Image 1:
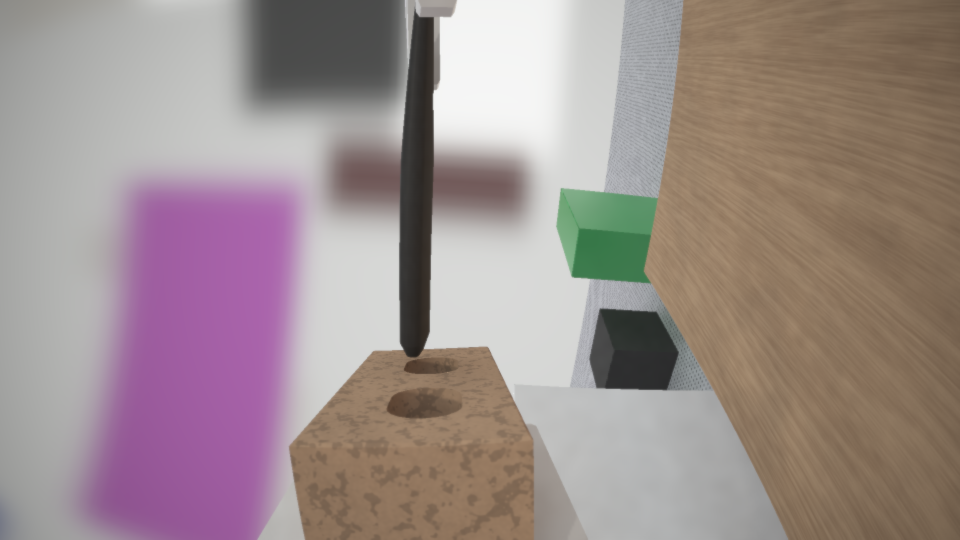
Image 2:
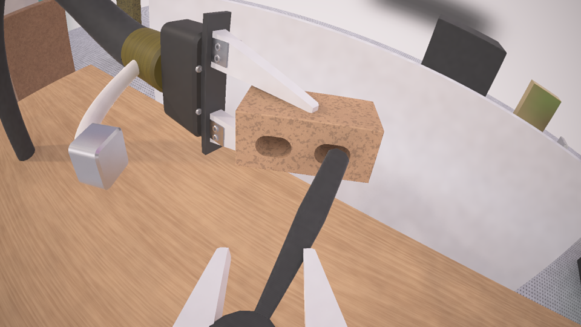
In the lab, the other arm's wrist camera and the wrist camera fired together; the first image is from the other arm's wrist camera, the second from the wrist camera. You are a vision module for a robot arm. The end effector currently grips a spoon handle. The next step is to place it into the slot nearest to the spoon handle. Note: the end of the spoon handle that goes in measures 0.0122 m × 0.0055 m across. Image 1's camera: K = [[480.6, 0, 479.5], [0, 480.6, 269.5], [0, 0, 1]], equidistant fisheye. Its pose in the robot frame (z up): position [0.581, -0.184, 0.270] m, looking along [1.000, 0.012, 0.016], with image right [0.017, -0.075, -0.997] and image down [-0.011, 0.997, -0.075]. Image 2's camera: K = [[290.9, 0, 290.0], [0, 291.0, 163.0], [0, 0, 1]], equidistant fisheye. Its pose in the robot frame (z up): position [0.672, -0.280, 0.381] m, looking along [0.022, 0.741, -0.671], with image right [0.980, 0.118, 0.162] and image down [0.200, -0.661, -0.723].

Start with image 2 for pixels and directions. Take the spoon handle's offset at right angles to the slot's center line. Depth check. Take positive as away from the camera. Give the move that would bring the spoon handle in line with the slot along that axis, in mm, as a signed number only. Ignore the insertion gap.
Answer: +3.2
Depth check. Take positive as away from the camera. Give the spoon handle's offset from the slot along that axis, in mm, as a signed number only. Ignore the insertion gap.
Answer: -3.2
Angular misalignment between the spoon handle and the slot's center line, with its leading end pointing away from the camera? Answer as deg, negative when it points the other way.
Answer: 0
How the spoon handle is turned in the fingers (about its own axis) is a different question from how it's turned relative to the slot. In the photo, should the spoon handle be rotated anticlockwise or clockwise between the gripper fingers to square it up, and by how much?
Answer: It should be rotated 20° anticlockwise between the fingers.
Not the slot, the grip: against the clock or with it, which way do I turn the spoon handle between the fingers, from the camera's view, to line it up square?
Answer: against
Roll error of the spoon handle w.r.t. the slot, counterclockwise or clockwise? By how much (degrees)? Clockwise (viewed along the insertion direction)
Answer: 14° clockwise
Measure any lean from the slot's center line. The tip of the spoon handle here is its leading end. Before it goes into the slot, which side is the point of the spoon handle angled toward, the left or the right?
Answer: It's angled toward the right.
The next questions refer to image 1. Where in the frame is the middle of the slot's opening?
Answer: [431, 365]
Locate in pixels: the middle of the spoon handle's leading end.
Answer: [415, 351]
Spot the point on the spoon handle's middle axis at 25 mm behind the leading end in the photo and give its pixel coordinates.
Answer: [415, 255]
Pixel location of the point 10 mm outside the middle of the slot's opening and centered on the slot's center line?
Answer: [429, 325]
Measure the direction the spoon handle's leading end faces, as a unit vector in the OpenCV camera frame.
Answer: [-0.05, 0.96, 0.28]
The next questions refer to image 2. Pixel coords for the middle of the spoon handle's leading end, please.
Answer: [340, 152]
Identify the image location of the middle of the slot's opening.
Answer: [332, 155]
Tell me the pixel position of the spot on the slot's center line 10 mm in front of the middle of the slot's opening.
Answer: [332, 165]
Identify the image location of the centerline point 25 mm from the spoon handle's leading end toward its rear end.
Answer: [327, 182]
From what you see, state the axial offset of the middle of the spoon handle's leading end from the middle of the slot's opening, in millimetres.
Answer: 3.0
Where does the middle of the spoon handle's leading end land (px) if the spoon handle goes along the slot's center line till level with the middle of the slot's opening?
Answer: [340, 149]
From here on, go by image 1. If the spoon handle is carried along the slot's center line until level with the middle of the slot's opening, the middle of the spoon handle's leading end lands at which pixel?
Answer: [415, 363]
